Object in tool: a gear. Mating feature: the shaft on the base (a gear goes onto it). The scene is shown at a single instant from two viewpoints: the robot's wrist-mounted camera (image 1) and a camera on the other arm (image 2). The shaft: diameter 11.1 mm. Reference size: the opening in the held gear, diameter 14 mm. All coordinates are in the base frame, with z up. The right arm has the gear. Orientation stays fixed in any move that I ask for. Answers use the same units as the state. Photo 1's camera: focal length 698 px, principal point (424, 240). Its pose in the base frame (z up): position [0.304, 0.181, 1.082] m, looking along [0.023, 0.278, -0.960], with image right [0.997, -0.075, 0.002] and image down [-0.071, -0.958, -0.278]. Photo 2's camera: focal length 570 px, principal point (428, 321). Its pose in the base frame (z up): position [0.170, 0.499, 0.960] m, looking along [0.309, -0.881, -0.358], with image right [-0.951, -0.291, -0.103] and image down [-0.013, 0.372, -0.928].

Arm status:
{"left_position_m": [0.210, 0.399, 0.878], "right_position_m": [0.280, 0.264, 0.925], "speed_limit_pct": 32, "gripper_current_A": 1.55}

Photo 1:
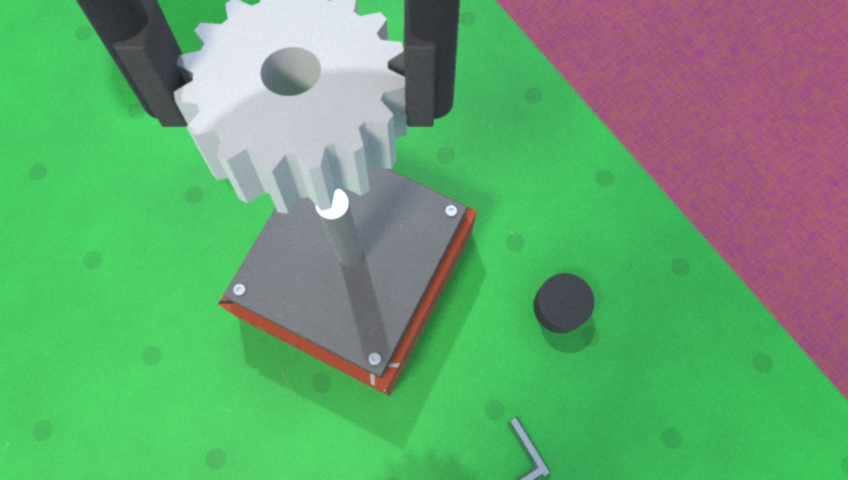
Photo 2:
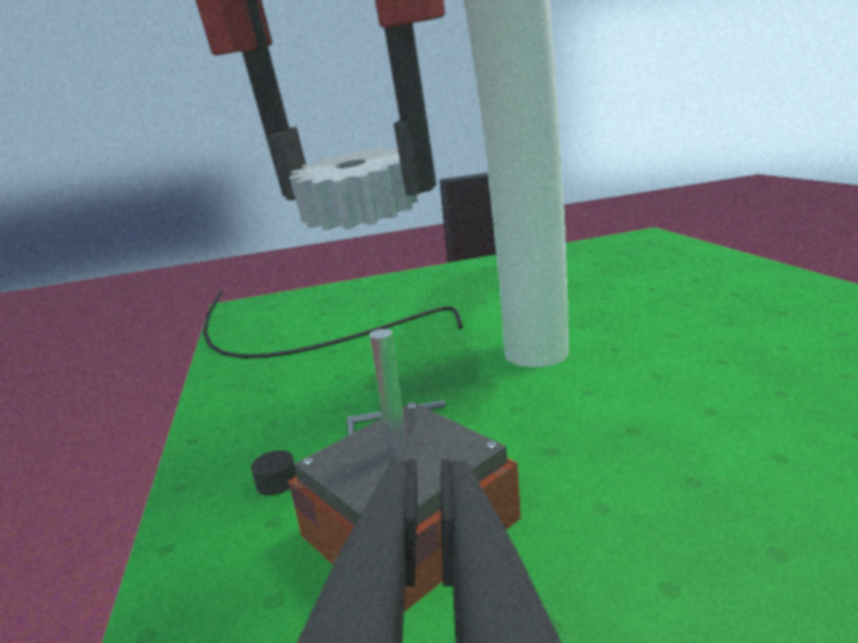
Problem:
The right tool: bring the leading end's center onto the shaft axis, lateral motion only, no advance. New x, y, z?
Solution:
[0.279, 0.263, 0.925]

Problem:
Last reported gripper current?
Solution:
1.55 A

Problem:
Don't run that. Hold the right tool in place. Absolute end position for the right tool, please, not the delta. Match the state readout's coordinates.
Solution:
[0.280, 0.264, 0.925]
